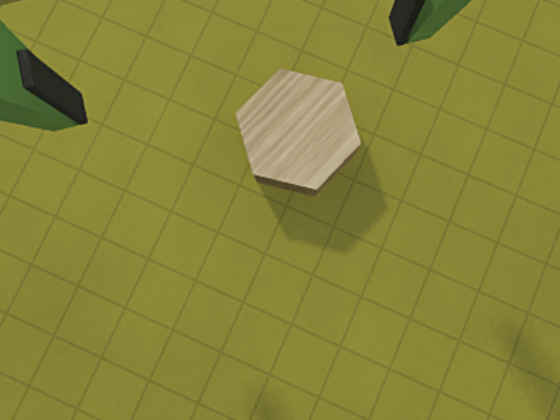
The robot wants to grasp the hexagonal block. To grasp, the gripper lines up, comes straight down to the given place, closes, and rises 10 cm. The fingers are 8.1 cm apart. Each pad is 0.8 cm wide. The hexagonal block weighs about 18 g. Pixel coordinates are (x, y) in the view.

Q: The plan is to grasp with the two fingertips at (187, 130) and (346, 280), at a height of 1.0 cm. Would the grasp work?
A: No
